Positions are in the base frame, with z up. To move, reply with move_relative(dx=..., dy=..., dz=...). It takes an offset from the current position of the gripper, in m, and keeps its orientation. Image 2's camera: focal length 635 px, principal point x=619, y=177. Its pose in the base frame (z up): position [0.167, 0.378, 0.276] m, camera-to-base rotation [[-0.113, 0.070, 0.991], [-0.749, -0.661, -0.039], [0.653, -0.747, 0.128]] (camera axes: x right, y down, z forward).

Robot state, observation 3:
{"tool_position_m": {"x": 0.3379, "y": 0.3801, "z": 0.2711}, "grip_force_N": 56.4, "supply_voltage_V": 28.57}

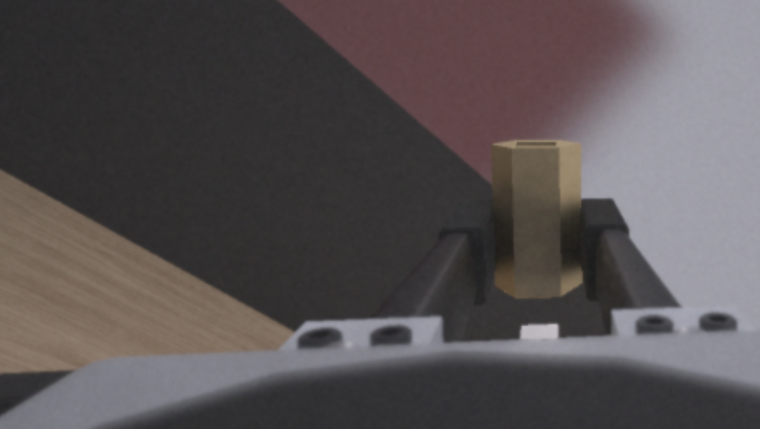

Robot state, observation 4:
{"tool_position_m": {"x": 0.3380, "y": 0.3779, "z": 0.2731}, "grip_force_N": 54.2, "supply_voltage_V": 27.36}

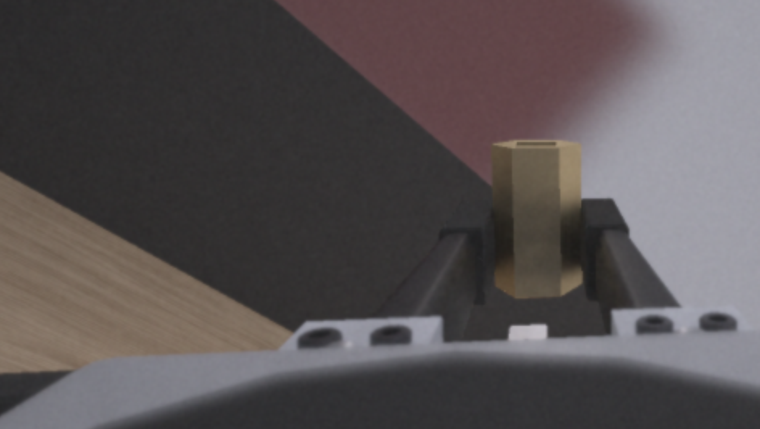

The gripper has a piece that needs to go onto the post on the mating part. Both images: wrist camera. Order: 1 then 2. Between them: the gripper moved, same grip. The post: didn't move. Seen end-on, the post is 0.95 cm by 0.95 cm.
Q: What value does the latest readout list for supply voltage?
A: 27.36 V
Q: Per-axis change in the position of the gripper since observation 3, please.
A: {"x": 0.0001, "y": -0.0022, "z": 0.0020}
